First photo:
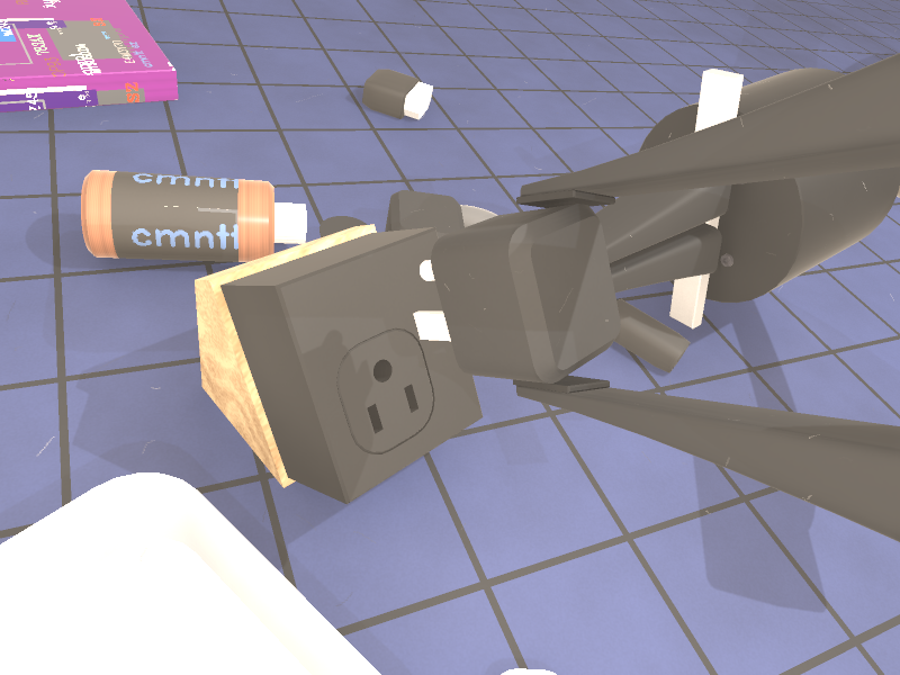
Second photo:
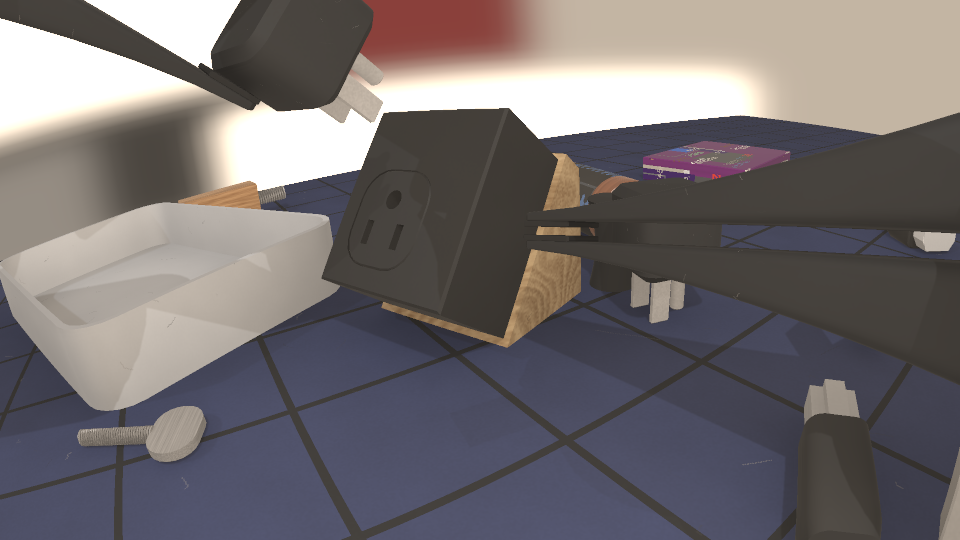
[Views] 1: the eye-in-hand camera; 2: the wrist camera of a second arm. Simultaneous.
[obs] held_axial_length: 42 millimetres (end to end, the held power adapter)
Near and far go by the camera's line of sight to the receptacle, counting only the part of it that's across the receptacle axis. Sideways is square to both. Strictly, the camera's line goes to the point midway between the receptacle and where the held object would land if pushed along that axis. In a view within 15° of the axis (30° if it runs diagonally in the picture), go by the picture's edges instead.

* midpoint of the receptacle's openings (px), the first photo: (388, 391)
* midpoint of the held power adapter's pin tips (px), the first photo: (432, 295)
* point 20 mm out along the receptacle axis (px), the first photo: (436, 401)
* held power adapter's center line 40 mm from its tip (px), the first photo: (569, 291)
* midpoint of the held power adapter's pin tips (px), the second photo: (369, 97)
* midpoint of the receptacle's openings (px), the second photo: (387, 218)
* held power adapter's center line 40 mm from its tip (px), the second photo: (258, 11)
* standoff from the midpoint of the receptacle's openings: 24.5 mm
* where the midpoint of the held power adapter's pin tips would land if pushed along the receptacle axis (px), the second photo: (424, 138)
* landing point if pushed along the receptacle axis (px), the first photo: (372, 293)
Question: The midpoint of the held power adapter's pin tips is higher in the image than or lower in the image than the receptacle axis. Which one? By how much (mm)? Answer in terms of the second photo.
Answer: higher, 25.9 mm
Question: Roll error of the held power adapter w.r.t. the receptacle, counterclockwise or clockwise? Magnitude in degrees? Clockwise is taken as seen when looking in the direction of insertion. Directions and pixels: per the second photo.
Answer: clockwise, 1°
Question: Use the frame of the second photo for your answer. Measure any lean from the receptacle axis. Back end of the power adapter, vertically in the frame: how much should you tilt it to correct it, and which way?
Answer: 2°, down
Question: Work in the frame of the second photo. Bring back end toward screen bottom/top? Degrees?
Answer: Toward screen bottom, 2°
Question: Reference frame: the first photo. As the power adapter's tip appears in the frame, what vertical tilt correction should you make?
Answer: Tip tilted up
